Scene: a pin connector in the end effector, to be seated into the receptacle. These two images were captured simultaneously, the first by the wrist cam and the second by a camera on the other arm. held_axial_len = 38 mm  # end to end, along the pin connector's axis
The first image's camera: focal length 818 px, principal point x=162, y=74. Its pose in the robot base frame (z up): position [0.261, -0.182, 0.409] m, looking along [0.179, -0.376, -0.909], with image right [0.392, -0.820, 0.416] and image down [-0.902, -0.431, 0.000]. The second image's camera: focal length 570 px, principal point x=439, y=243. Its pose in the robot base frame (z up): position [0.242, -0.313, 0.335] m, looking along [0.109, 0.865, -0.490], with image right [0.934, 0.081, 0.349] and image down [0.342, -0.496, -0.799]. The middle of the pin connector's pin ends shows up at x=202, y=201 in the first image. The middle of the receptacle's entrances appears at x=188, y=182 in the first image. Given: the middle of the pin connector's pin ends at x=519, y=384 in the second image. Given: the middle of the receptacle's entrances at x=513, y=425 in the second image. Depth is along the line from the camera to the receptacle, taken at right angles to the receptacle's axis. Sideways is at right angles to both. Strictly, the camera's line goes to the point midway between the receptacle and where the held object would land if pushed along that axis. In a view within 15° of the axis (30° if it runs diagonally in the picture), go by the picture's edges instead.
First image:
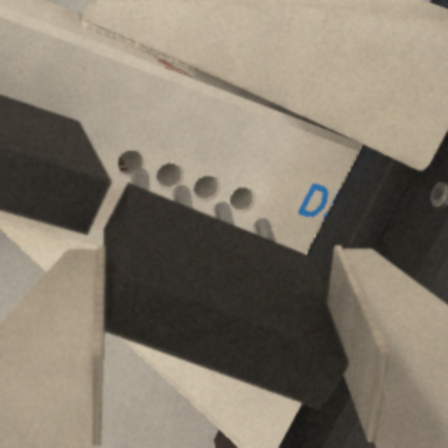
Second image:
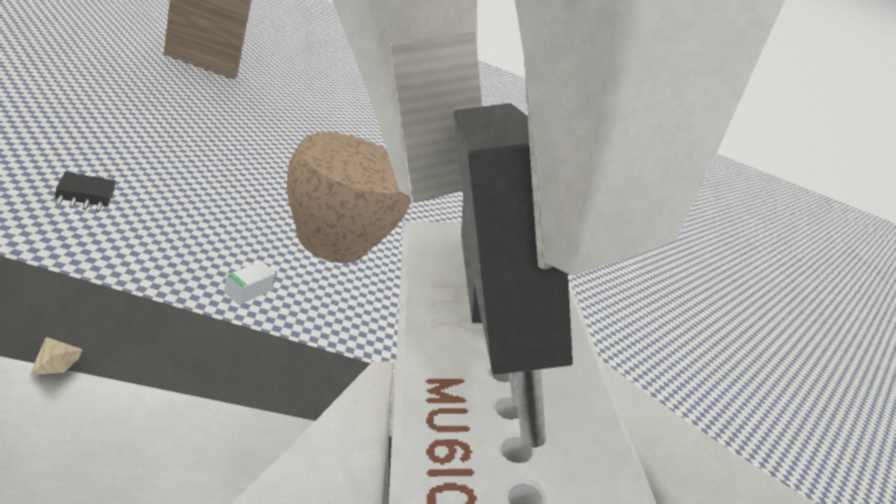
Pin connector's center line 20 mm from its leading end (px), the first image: x=214, y=267
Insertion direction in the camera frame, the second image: [-0.03, 0.86, 0.52]

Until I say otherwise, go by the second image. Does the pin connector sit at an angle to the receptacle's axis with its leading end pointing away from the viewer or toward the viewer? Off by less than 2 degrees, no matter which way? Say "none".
Toward
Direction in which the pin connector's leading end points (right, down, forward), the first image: [-0.05, -0.36, 0.93]

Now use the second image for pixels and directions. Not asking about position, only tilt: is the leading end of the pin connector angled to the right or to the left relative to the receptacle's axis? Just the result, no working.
Right

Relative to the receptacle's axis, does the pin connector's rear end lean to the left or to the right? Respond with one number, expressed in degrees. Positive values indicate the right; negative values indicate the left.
-10.8
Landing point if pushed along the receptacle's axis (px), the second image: x=513, y=424
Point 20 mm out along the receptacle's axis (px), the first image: x=226, y=234

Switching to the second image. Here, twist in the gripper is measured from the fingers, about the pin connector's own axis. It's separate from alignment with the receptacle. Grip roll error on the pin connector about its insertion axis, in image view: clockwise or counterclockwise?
clockwise

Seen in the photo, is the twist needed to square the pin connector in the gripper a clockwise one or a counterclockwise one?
It's a counterclockwise twist.
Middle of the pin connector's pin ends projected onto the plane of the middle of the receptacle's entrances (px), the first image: x=187, y=181
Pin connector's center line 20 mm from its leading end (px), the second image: x=507, y=257

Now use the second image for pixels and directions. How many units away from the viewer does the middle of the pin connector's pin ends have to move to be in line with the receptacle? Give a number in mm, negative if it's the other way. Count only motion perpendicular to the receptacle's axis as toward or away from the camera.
-0.4
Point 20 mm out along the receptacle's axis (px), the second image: x=527, y=323
